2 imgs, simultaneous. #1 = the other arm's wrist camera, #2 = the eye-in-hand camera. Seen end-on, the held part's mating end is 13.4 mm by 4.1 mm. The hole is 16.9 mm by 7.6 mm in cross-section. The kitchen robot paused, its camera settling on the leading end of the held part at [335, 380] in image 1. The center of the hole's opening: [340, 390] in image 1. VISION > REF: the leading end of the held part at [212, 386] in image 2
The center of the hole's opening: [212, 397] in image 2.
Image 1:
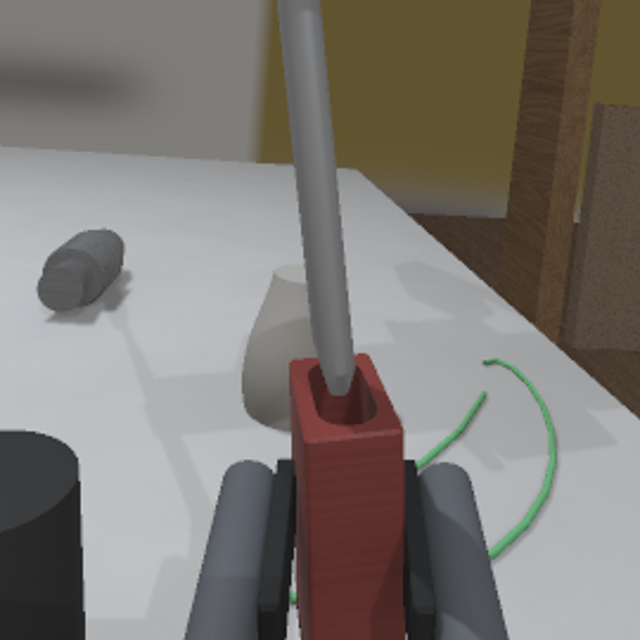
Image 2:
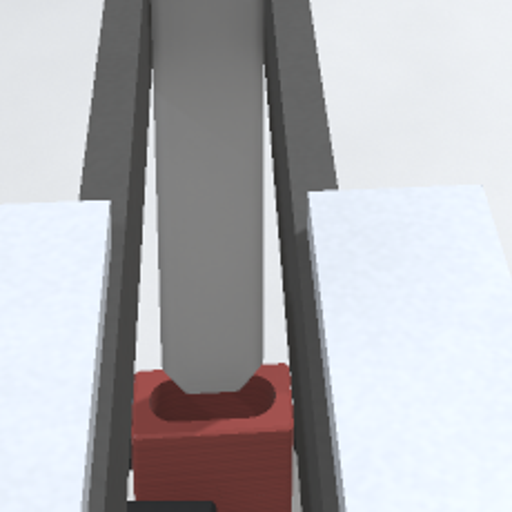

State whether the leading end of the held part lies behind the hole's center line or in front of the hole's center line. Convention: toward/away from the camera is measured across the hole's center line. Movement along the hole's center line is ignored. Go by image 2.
Behind

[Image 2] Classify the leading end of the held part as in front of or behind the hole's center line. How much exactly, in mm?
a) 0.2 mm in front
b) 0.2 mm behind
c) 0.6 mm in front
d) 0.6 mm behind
d

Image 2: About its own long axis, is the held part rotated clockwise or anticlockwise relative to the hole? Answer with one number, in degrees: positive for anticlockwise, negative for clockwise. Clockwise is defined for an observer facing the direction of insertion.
0

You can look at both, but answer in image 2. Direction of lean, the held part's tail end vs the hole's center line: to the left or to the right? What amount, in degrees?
0 degrees

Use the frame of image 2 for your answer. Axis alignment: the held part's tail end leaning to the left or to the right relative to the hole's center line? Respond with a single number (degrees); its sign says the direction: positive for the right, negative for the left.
0

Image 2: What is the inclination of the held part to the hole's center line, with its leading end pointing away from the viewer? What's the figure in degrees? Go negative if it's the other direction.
-4

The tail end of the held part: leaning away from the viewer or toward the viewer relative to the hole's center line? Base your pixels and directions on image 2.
Away
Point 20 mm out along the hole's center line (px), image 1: [337, 240]
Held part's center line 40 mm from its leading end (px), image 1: [304, 70]
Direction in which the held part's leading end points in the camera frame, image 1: [0.09, 0.98, 0.15]
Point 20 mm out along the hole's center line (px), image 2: [211, 282]
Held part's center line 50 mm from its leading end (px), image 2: [208, 58]
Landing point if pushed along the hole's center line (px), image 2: [212, 394]
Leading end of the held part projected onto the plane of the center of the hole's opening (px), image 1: [335, 390]

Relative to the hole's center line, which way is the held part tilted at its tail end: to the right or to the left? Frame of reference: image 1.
Left

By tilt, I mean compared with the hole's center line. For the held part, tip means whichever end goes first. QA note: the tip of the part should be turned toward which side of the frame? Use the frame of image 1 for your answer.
Left
